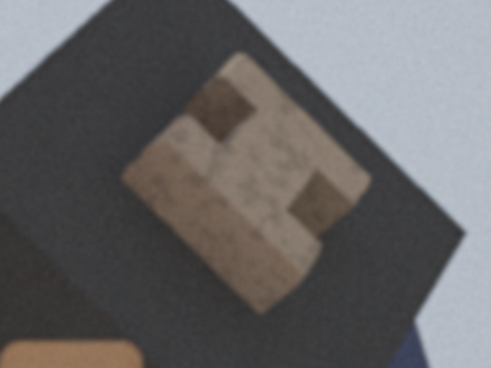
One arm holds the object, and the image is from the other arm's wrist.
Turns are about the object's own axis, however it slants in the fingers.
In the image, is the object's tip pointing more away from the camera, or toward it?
Toward
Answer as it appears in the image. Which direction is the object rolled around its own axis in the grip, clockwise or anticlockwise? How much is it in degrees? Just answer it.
Clockwise, 27.4°
